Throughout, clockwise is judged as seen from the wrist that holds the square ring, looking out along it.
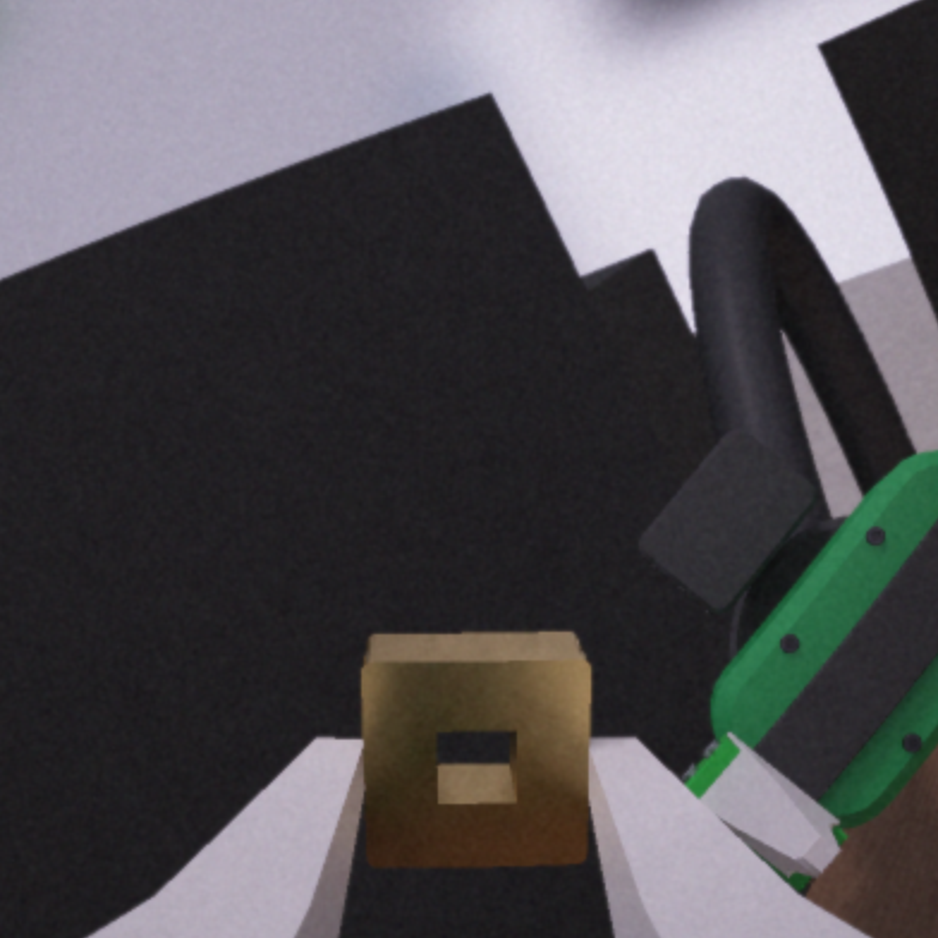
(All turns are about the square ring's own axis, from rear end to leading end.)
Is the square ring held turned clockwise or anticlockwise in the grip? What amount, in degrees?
0°
